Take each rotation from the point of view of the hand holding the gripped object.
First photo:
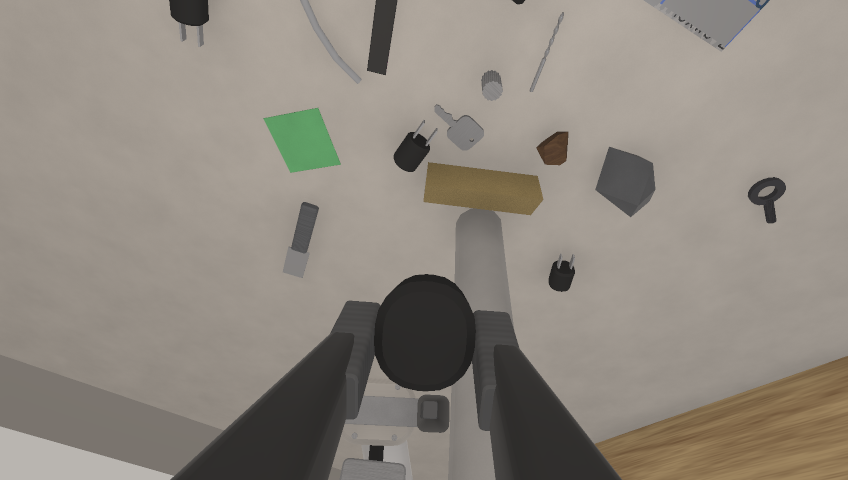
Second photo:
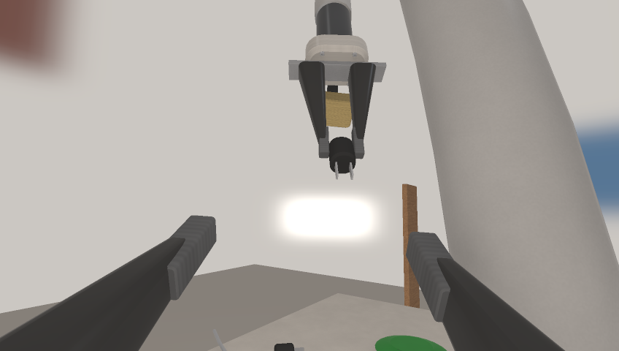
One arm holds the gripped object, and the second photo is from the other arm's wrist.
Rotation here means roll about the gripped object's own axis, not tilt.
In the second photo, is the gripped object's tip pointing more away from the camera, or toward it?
toward
